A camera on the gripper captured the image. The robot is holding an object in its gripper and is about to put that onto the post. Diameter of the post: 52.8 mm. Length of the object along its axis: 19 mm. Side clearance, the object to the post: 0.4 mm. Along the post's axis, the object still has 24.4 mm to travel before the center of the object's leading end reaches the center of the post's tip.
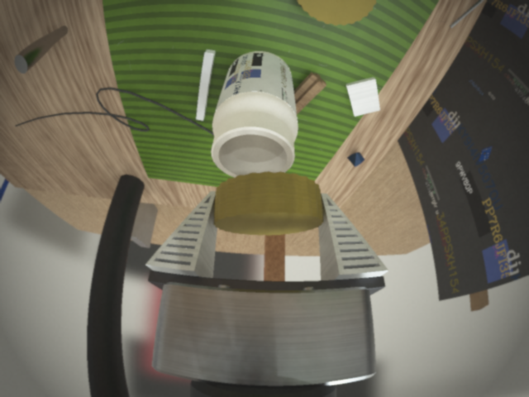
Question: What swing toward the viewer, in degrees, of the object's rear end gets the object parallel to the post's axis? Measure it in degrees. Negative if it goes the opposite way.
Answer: +10
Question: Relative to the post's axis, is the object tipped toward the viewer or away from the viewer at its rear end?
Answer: Away
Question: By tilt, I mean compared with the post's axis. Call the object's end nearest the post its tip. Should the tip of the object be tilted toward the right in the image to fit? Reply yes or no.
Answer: yes
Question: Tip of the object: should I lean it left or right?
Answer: Right.
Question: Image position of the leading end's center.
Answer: (268, 194)
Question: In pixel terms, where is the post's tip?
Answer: (252, 158)
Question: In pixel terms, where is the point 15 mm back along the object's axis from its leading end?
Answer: (268, 220)
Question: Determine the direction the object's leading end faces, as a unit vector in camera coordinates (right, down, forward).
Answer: [-0.02, -0.95, 0.32]
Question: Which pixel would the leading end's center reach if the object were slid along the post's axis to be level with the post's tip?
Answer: (268, 160)
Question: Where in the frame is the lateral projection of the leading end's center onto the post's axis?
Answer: (250, 192)
